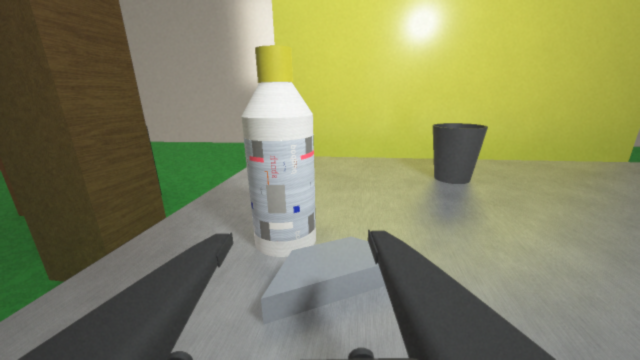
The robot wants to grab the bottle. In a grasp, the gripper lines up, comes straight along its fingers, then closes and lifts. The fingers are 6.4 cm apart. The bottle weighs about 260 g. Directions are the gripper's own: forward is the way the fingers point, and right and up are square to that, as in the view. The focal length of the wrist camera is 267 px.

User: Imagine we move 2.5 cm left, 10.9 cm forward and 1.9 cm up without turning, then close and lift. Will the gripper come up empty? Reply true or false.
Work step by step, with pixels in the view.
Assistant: Open fingertips: (239, 151) and (315, 150)
Their height above the table: 8.9 cm
Way in: clear.
The fingers overlap it by 2.2 cm from their tips.
Width at the pads: 5.5 cm
Once gripped, the pads press on it about 15° from head-on.
Weight: about 260 g
Center of mass: (281, 170)
The pads can hold that.
Answer: false

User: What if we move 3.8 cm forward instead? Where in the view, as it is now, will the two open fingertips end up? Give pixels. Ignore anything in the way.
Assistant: (251, 205) and (356, 203)

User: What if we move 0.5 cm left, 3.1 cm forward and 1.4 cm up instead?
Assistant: (238, 188) and (351, 186)
